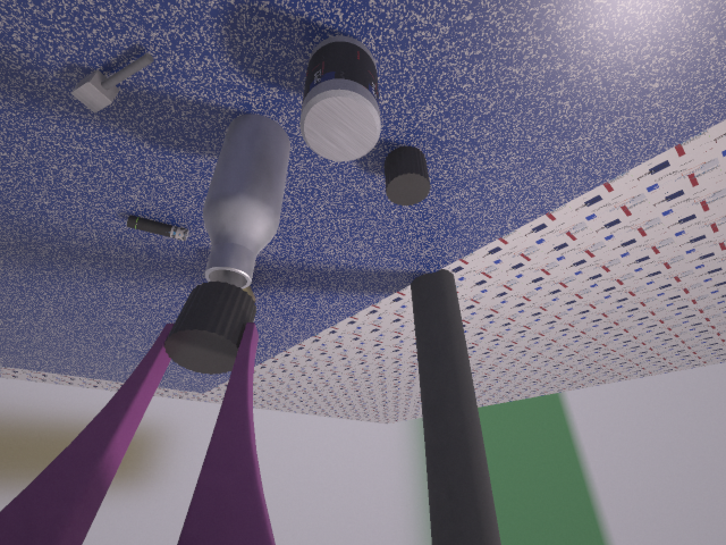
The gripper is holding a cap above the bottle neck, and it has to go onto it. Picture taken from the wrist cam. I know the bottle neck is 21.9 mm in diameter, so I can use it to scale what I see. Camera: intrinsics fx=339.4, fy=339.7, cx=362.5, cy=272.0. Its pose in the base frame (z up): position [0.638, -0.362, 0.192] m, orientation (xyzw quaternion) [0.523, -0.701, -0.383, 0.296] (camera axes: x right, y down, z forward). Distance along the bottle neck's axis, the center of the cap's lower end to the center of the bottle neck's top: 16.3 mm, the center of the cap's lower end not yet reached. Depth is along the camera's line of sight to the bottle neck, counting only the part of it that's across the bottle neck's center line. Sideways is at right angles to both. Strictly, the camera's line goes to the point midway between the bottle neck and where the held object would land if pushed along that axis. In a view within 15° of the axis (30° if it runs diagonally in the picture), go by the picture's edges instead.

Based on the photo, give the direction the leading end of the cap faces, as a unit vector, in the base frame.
[-0.28, 0.09, -0.95]
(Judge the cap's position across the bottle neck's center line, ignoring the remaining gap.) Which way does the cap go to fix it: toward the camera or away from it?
Away from the camera, 5 mm.
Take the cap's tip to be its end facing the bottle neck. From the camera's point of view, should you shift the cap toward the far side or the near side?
The far side
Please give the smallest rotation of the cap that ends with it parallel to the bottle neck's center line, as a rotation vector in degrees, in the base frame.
[-5, -17, 0]
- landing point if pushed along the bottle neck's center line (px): (230, 274)
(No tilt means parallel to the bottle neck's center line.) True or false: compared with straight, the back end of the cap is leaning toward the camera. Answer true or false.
true
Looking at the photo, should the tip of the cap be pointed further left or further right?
It should be pointed further left.
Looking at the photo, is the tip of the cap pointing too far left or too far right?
It's pointing too far right.
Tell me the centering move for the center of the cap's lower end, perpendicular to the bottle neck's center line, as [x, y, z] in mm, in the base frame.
[-3.6, 3.7, 0.0]
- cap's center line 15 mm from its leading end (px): (213, 330)
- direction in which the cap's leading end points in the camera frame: [-0.02, -0.65, 0.76]
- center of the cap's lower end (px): (223, 305)
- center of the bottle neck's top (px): (228, 279)
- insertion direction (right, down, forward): [-0.02, -0.85, 0.53]
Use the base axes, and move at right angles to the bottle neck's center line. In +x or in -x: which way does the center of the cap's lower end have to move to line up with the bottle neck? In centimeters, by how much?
0.4 cm -x
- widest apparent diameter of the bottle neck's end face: 46 px
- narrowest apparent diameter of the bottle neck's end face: 21 px
